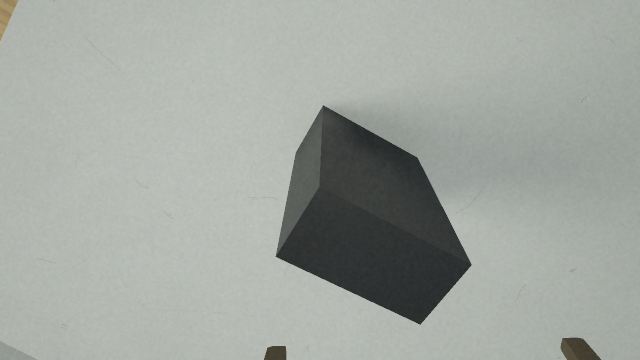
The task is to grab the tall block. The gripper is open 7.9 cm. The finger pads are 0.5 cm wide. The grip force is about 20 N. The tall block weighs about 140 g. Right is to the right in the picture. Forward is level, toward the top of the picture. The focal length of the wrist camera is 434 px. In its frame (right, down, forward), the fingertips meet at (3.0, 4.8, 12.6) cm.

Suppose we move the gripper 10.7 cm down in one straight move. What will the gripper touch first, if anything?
The tall block

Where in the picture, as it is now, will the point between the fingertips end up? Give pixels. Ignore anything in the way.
(381, 187)

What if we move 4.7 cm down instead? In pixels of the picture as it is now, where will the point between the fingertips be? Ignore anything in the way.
(398, 253)

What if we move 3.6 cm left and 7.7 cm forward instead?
(288, 79)

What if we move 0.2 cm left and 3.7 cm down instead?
(397, 268)

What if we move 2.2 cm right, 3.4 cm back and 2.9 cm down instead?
(457, 357)

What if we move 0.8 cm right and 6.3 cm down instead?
(411, 232)

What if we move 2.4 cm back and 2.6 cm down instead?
(401, 341)
